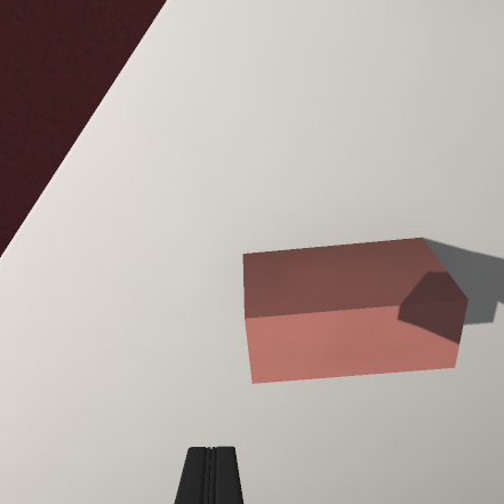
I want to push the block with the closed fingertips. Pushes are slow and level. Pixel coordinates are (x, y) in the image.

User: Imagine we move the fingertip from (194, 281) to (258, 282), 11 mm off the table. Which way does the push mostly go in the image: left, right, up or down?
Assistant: right

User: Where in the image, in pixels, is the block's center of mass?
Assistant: (341, 306)

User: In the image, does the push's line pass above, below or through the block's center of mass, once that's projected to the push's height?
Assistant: Through it

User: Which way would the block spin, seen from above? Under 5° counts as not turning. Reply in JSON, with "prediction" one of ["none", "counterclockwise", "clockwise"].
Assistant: {"prediction": "none"}
